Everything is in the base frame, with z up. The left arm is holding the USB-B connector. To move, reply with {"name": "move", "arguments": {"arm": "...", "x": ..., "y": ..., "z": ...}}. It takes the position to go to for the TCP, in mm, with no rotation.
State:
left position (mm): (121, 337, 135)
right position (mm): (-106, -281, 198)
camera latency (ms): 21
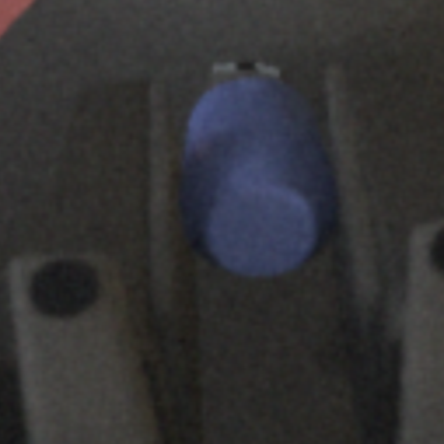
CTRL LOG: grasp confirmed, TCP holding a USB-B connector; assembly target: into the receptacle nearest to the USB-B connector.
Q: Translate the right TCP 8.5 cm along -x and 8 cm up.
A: {"name": "move", "arguments": {"arm": "right", "x": -191, "y": -281, "z": 278}}
